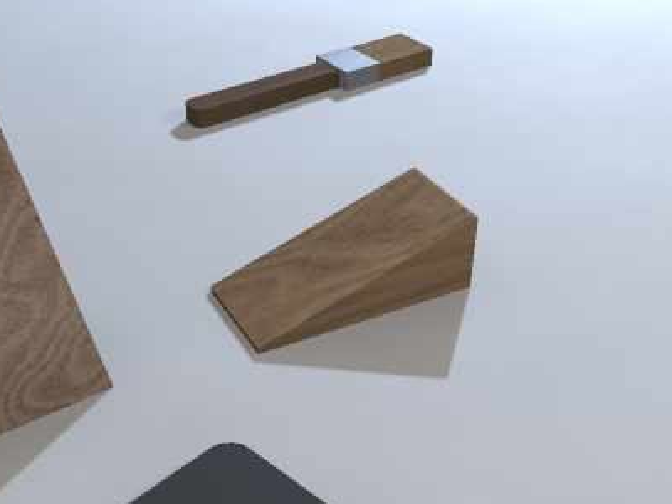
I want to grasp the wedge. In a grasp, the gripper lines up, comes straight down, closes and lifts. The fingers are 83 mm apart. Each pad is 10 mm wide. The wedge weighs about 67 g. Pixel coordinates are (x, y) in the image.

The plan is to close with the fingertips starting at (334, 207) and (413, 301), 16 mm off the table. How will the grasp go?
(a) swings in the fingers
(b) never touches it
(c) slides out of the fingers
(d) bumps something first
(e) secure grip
e
